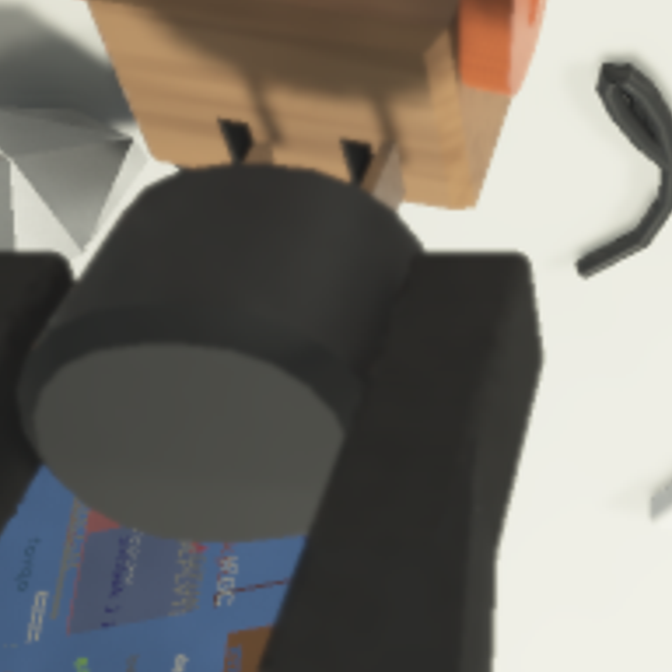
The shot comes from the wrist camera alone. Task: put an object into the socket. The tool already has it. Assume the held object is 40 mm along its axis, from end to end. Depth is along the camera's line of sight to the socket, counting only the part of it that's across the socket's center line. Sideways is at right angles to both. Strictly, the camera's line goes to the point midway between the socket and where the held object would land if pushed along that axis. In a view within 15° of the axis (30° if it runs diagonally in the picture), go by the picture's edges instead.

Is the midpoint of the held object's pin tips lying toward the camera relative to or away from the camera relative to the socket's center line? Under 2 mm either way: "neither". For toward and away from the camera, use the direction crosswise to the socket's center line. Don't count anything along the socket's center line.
Toward

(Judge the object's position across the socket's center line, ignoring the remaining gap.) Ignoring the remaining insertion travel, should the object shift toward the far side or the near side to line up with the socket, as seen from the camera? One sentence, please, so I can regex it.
It should shift toward the far side.

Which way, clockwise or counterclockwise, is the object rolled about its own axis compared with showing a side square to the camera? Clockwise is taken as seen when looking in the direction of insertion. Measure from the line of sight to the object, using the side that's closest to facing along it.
Counterclockwise

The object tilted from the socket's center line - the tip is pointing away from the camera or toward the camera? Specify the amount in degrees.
20 deg away

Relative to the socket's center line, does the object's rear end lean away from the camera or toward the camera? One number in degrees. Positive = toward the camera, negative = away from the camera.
20

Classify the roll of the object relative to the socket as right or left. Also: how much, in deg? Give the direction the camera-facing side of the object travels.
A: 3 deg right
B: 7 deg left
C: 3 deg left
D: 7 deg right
B
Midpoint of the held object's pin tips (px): (332, 165)
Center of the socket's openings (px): (300, 153)
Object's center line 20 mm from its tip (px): (272, 288)
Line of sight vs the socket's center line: 58 deg
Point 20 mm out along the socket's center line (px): (228, 318)
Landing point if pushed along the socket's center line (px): (338, 150)
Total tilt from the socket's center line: 20 deg
